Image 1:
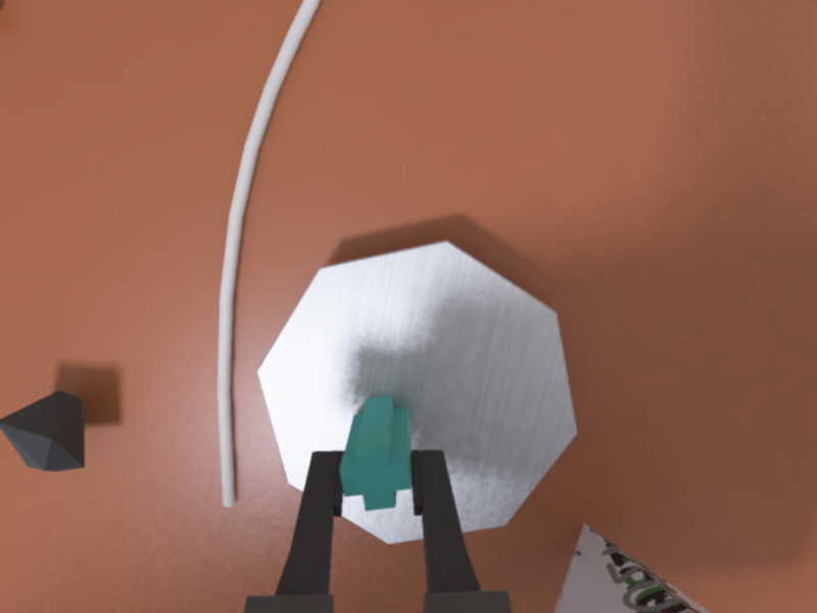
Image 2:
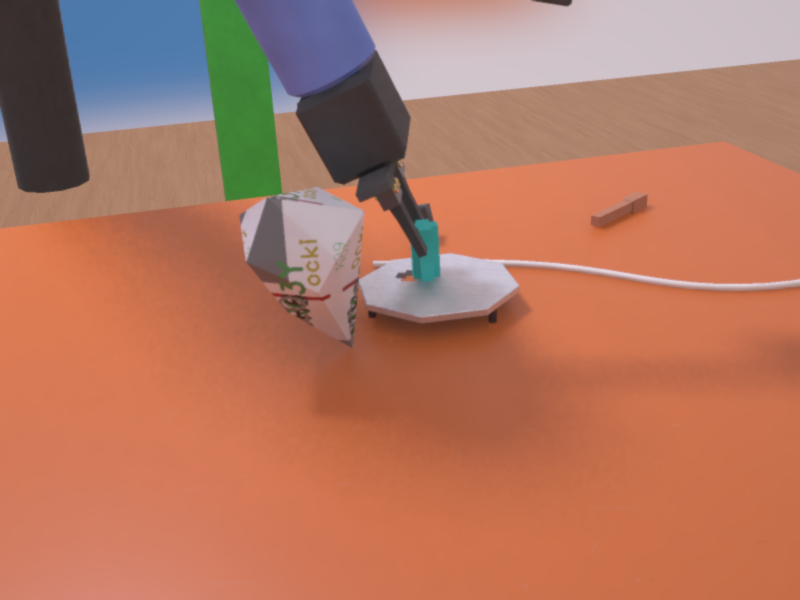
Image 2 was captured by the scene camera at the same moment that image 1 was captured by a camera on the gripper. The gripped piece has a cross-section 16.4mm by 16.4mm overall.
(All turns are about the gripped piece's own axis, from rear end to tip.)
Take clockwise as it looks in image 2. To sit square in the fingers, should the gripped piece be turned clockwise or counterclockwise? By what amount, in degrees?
Clockwise, 9 degrees

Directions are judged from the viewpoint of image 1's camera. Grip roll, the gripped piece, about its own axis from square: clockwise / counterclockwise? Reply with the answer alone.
Counterclockwise
